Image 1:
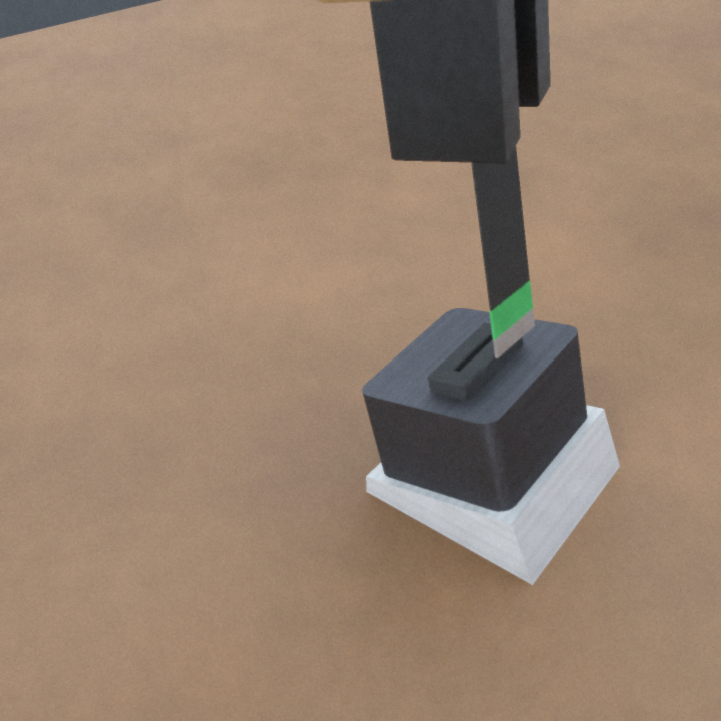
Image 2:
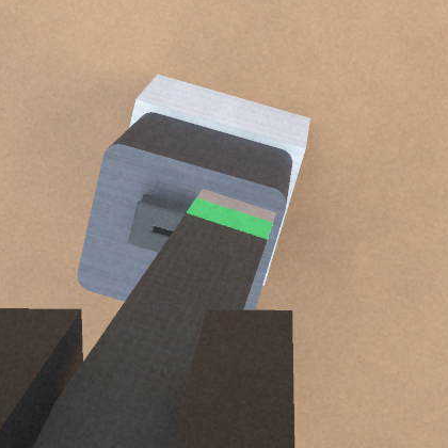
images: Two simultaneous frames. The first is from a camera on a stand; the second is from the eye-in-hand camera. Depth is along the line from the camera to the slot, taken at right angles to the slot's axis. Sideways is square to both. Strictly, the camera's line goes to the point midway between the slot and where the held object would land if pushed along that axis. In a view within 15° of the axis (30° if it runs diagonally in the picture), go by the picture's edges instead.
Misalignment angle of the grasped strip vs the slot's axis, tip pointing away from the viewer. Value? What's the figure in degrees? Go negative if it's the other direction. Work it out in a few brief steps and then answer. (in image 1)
Tip at (515,341)
30 mm back along its center line: (498,196)
If it were straight, that would be at (493,200)
The difference has a component of 3.5 px away from the viewer
At about 2.08 px/mm, that's 3.5 / 2.08 = 1.7 mm
Its rear end leans asin(1.7 / 30) = 3° that way, so its tip points toward the viewer
Answer: -3

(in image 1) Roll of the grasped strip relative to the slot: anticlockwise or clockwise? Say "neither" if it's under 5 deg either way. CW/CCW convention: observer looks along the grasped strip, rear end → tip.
neither

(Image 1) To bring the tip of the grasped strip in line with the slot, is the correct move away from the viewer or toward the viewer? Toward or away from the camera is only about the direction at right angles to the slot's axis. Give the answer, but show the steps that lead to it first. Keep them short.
Image 1: tip at (515,341), slot at (474,352)
Image 2: tip at (239,201), slot at (187,239)
Let g be the gap along the axis, d the offset away from image 1's camera, and s the offset to the right in image 1
s ≈ 8.6 mm
In image 1 it looks 0.6 mm out along the axis: 0.86 g + 0.51 d - 0.01 s = 0.6
In image 2 it looks 5.7 mm across the axis (right is positive): -0.7 d - 0.71 s = 5.7
Solving: g = 10.8 mm, d = -16.9 mm
Answer: Away

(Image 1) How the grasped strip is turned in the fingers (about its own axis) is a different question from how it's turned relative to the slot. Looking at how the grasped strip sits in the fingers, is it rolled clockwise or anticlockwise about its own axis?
Clockwise

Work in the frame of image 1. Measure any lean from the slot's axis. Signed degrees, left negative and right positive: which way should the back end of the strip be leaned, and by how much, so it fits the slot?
-2°

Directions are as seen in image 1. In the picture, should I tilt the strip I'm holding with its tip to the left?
No

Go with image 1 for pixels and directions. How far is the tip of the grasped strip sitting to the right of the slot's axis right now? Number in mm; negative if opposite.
8.6

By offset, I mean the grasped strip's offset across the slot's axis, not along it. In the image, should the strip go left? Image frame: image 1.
Yes
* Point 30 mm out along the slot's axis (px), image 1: (451,227)
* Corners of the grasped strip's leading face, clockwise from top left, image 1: (495,357), (532,325), (534,326), (497,358)
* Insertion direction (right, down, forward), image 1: [0.22, 0.84, 0.50]
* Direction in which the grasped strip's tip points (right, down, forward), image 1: [0.18, 0.87, 0.46]
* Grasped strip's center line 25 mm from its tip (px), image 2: (201,276)
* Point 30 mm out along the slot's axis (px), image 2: (142,335)
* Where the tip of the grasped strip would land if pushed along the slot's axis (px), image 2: (246,178)
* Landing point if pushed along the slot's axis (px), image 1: (522,387)

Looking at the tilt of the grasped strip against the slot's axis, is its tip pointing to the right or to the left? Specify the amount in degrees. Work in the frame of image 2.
4 deg right

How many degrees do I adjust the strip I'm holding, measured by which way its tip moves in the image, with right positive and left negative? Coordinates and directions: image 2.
-4°

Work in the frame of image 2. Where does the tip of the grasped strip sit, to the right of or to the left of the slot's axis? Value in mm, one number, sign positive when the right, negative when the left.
6.6
